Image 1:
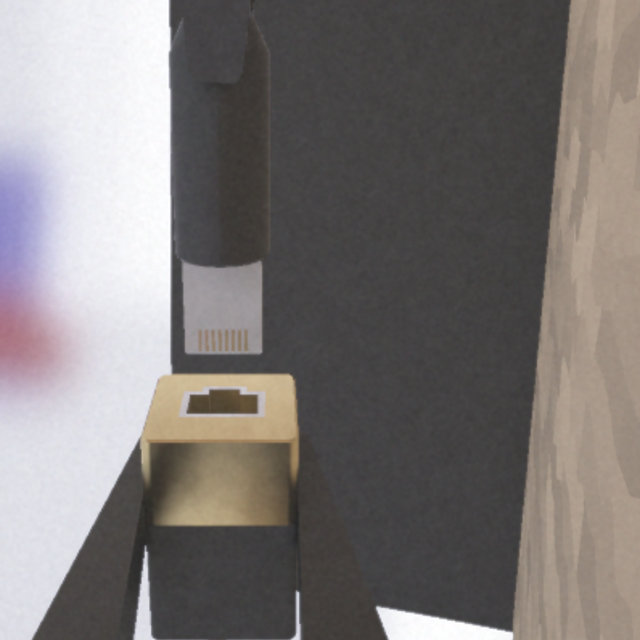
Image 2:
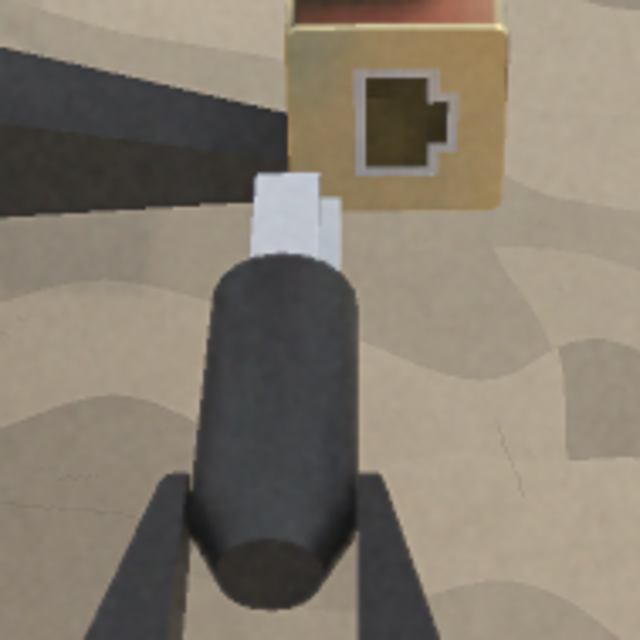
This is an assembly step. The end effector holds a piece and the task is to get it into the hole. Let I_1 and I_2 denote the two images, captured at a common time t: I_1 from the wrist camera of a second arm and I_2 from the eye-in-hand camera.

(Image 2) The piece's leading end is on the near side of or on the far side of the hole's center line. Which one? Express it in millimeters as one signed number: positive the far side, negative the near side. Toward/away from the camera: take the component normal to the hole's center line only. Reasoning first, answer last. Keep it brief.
Image 2: tip at x=290, y=216, hole at x=396, y=123
Image 1: tip at x=224, y=345, hole at x=223, y=404
Let g be the gap along the axis, d the offset away from image 2's camera, and s the offset to the right in image 2
s ≈ -11.7 mm
In image 2 it looks 9.7 mm out along the axis: 0.55 g + 0.83 d + 0.04 s = 9.7
In image 1 it looks 9.0 mm out along the axis: 0.89 g - 0.04 d + 0.46 s = 9.0
Solving: g = 16.2 mm, d = 1.5 mm
=> 1.5
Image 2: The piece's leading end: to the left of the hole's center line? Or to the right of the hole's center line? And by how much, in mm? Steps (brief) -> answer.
Tip at x=290, y=216, hole at x=396, y=123
Gap along the axis ≈ 16.3 mm
Pushed straight in, it lands at x=294, y=132
Its miss has a component of 101.8 px left
Scale that way ≈ 8.69 px/mm
Offset = 101.8 / 8.69 = 11.7 mm
=> left, 11.7 mm
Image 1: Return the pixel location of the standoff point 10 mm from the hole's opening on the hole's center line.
x=222, y=351
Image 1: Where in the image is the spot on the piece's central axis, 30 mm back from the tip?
x=221, y=154
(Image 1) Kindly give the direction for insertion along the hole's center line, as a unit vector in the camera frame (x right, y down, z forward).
[0.00, 0.95, 0.30]
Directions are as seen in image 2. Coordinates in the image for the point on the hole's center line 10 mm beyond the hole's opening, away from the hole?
x=398, y=173
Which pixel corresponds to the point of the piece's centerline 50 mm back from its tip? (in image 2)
x=269, y=572
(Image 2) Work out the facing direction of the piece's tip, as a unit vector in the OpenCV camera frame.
[0.00, -0.55, 0.83]
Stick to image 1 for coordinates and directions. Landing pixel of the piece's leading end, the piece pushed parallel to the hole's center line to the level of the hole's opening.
x=226, y=437
